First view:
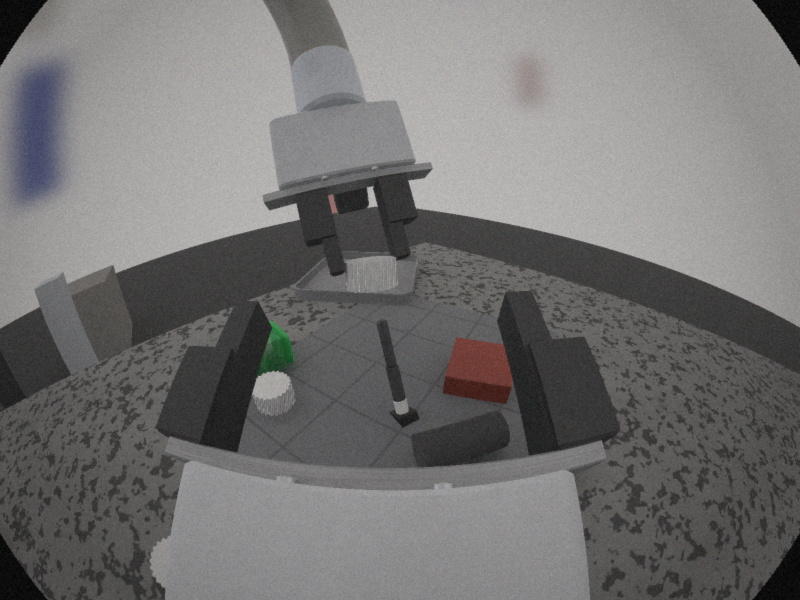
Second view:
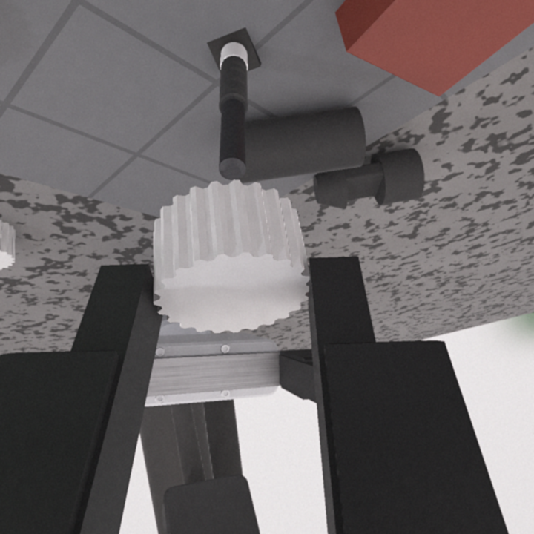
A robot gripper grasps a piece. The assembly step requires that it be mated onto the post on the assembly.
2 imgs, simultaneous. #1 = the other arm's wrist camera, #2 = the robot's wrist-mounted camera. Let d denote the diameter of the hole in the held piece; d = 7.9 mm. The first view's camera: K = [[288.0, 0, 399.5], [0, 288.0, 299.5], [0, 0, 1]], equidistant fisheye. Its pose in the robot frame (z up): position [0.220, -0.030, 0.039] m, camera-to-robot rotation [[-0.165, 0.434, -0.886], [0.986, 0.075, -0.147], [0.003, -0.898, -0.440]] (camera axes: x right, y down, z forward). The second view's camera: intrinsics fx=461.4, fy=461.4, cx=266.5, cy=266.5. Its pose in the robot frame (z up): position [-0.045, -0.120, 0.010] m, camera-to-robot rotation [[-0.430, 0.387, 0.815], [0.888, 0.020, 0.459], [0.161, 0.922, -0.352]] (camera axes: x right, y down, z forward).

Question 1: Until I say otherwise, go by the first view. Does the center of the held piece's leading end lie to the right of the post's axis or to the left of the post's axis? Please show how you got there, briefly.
Leading end at [372, 286], post at [381, 320]
Gap along the axis ≈ 23.9 mm
Pushed straight on, it lands at [380, 320]
Its miss has a component of 1.4 px to the left
Scale that way ≈ 1.45 px/mm
Offset = 1.4 / 1.45 = 1.0 mm
Answer: Left

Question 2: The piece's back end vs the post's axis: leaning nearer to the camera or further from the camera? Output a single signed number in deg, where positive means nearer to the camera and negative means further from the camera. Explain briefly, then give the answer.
If it were straight, the piece would be seen about 86° from end-on
It's seen about 78° from end-on
Its back end leans 86 - 78 = 8° nearer to the camera, so its leading end points further from the camera
Answer: 8

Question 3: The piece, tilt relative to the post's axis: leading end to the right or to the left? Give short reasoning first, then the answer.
Leading end at [372, 286]
10 mm back along its center line: [371, 272]
If it were straight, that would be at [369, 272]
The difference has a component of 1.6 px to the right
At about 1.48 px/mm, that's 1.6 / 1.48 = 1.1 mm
Its back end leans asin(1.1 / 10) = 6° that way, so its leading end points to the left
Answer: Left

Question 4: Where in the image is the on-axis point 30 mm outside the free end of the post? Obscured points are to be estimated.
[372, 277]

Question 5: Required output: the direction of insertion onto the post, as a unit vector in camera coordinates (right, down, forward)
[0.20, 0.97, 0.14]

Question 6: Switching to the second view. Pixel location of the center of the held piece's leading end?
[227, 230]

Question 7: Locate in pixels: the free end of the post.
[232, 172]

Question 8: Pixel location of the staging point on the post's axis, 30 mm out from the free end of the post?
[231, 251]

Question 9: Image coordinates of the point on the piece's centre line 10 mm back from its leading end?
[231, 265]

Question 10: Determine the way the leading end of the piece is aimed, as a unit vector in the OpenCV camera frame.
[-0.13, -0.83, 0.54]

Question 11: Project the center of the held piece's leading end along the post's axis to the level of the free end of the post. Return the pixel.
[228, 170]
